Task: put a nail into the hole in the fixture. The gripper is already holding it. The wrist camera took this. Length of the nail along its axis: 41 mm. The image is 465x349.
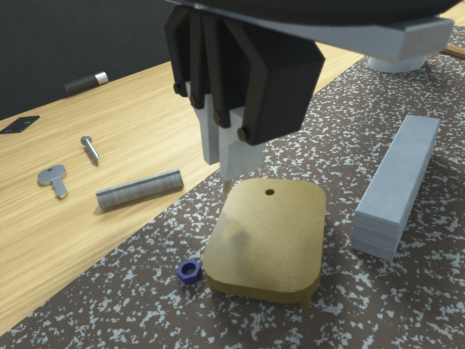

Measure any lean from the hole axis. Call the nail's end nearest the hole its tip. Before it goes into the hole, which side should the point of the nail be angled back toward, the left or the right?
It should be angled back toward the right.

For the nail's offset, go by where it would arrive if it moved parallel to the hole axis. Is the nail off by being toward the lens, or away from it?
Toward the lens, 5.9 mm.

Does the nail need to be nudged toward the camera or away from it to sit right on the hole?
Away from it

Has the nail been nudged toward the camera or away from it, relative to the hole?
Toward it

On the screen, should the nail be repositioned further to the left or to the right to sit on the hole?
It should be repositioned further to the right.
